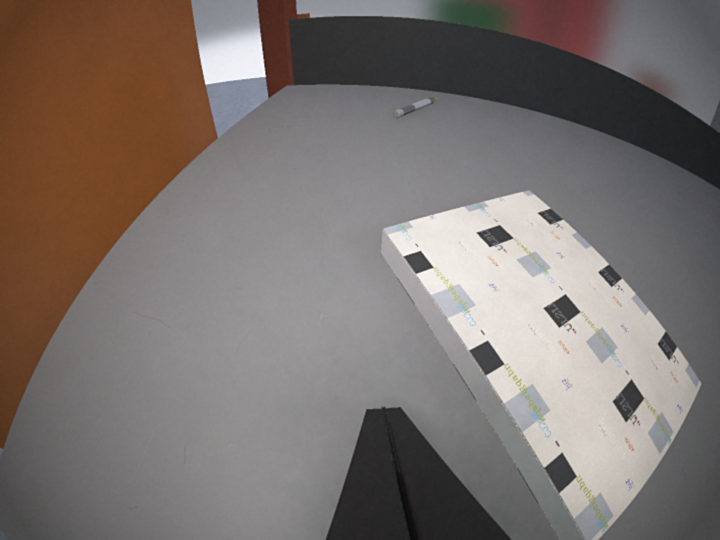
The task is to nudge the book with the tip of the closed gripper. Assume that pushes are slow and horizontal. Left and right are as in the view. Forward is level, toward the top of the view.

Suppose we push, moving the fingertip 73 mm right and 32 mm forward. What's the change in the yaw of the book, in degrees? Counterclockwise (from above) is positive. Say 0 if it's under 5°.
0

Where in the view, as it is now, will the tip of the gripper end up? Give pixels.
[530, 340]

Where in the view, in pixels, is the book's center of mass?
[561, 324]
